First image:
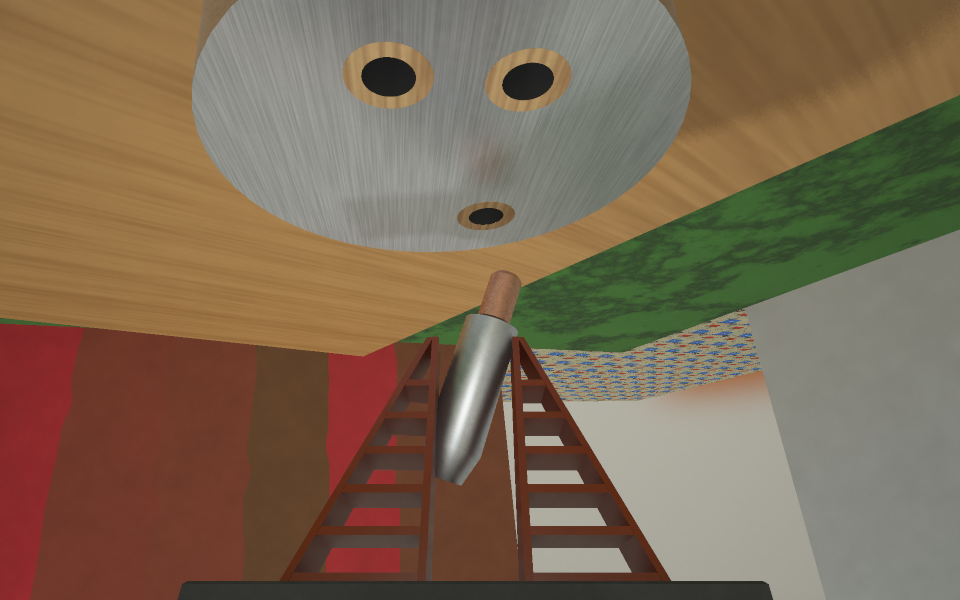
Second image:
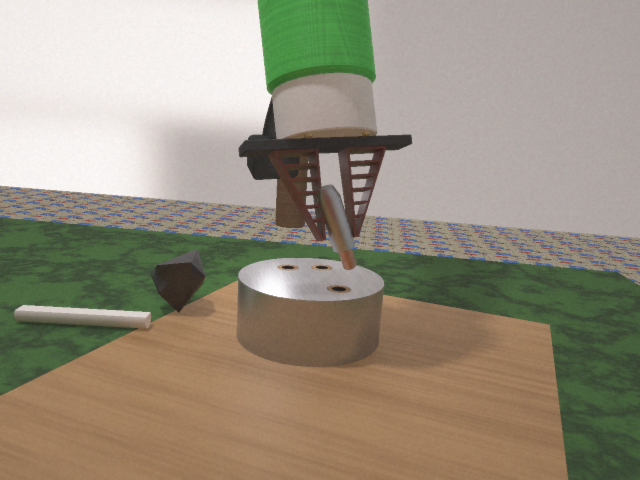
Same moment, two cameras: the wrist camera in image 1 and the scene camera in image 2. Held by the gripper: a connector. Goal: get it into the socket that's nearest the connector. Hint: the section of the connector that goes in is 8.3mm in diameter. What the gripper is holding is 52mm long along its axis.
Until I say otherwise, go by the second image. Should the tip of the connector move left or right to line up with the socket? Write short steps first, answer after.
Tip at [350, 267], socket at [339, 289]
Gap along the axis ≈ 14.8 mm
Pushed straight in, it lands at [348, 291]
Its miss has a component of 9.9 px right
Scale that way ≈ 1.65 px/mm
Offset = 9.9 / 1.65 = 6.0 mm
Answer: left

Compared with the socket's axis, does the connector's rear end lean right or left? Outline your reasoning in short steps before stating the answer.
Tip at [350, 267]
50 mm back along its center line: [326, 190]
If it were straight, that would be at [357, 184]
The difference has a component of 30.0 px left
At about 1.75 px/mm, that's 30.0 / 1.75 = 17.1 mm
Its rear end leans asin(17.1 / 50) = 20° that way, so its tip points right
Answer: left

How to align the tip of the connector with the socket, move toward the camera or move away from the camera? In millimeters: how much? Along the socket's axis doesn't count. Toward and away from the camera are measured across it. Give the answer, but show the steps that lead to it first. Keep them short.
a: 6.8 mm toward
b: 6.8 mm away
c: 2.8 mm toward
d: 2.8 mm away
The second image: tip at [350, 267], socket at [339, 289]
The first image: tip at [507, 275], socket at [486, 216]
Let g be the gap along the axis, d the offset away from the second image's camera, and s the offset to the right in the second image
s ≈ 6.0 mm
In the second image it looks 13.2 mm out along the axis: 0.95 g + 0.31 d = 13.2
In the first image it looks 15.5 mm out along the axis: 0.88 g - 0.42 d + 0.22 s = 15.5
Solving: g = 14.8 mm, d = -2.8 mm
Answer: d

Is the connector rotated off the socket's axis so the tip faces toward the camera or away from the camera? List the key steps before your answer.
If it were straight, the connector would be seen about 75° from end-on
It's seen about 66° from end-on
Its rear end leans 75 - 66 = 9° toward the camera, so its tip points away from the camera
Answer: away

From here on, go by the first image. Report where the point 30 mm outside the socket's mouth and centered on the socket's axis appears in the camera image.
[497, 327]

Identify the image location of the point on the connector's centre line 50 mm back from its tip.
[445, 470]

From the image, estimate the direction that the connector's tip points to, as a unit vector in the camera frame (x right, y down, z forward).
[0.30, -0.90, 0.32]

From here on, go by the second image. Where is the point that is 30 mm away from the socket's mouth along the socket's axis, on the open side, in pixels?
[342, 241]

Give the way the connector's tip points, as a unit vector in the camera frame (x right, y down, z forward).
[0.29, 0.89, 0.34]

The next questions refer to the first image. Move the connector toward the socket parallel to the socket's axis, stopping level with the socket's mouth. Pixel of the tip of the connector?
[501, 224]

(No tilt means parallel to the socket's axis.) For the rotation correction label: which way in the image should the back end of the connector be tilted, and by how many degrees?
Right, 22°

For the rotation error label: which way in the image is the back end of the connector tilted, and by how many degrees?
Left, 22°
